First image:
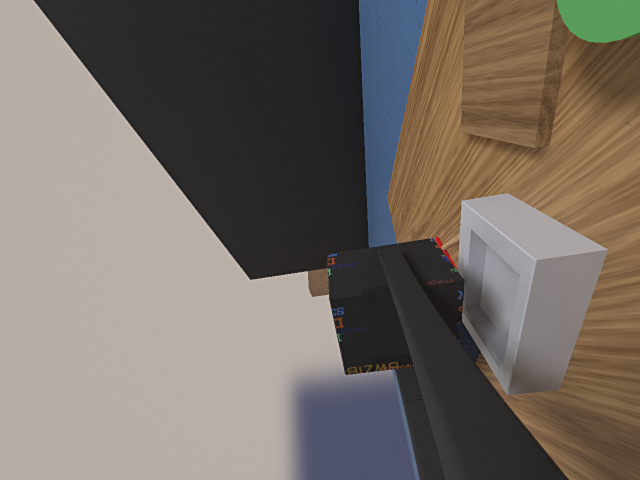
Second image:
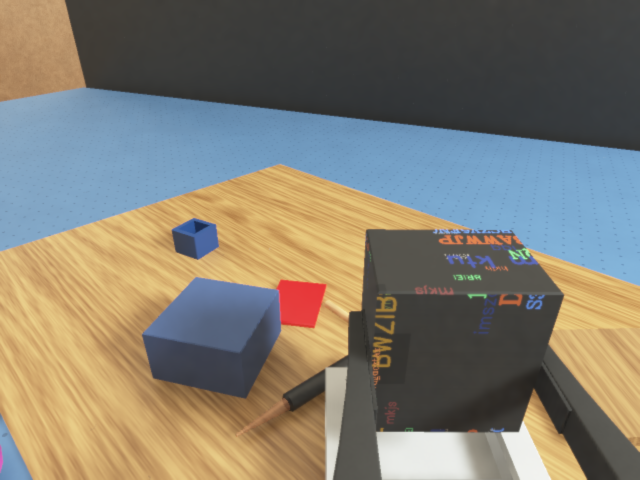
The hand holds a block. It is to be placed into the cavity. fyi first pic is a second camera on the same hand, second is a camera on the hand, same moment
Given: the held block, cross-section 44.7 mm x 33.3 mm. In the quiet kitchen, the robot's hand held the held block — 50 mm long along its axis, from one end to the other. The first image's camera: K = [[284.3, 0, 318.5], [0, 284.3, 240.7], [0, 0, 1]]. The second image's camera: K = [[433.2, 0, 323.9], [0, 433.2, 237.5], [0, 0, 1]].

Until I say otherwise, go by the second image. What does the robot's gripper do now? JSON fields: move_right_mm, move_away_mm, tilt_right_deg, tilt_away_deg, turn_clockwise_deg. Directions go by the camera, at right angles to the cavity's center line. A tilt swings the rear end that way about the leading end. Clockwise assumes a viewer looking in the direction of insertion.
{"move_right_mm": -0.6, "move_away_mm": -1.0, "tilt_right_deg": 0, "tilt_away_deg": 0, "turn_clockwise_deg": 0}
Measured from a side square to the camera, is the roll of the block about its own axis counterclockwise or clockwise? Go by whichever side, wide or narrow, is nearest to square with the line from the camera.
Counterclockwise
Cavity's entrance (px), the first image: (483, 295)
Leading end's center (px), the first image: (445, 297)
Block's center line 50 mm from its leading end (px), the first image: (336, 312)
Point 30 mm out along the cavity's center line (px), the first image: (415, 304)
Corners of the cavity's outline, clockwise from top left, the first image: (467, 228), (516, 275), (500, 367), (462, 308)
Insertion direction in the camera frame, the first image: [0.98, -0.16, -0.09]
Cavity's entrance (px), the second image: (422, 424)
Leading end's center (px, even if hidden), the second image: (430, 389)
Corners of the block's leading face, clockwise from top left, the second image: (360, 353), (481, 354), (516, 432), (368, 431)
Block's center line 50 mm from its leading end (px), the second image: (453, 258)
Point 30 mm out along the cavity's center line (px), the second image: (433, 359)
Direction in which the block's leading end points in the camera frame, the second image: [-0.01, 0.88, 0.48]
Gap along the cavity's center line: 16.2 mm
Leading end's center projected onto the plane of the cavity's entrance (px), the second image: (424, 422)
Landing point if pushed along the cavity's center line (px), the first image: (482, 292)
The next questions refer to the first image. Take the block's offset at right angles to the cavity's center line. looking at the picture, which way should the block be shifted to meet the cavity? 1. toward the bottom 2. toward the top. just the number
1
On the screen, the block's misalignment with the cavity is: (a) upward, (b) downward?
(a) upward
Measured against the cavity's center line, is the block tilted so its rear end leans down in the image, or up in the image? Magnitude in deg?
0°
